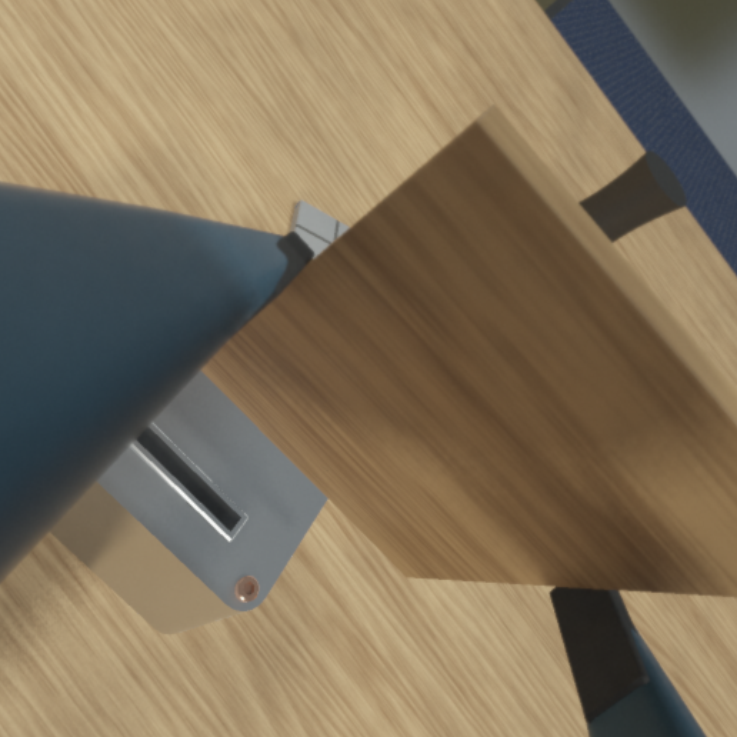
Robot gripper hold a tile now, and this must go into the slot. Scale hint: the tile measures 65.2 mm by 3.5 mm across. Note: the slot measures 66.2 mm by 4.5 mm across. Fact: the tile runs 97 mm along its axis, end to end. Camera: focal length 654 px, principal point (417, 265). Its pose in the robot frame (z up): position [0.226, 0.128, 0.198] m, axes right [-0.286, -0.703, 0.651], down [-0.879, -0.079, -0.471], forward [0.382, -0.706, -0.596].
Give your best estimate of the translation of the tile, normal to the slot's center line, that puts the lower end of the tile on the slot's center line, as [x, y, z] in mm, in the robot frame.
[22.3, 17.4, 0.0]
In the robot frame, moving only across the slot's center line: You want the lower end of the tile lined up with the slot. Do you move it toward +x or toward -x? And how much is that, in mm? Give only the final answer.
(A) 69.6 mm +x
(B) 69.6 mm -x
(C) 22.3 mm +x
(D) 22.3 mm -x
C
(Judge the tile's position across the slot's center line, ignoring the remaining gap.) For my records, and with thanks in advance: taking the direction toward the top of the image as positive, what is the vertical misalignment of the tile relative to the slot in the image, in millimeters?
-14.1 mm
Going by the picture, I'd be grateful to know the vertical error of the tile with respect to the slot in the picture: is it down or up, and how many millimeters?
Down, 14.1 mm
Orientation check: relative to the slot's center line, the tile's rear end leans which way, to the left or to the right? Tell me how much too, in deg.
8° left
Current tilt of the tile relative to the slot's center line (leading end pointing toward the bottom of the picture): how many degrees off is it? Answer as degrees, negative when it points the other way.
-12
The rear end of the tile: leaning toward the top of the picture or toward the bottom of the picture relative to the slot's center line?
down
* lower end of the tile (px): (308, 467)
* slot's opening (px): (140, 431)
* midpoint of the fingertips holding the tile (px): (437, 431)
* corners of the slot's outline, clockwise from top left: (30, 337), (46, 326), (241, 517), (230, 532)
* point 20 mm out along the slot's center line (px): (176, 402)
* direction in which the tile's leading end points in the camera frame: [-0.53, 0.34, 0.78]
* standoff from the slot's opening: 38.5 mm
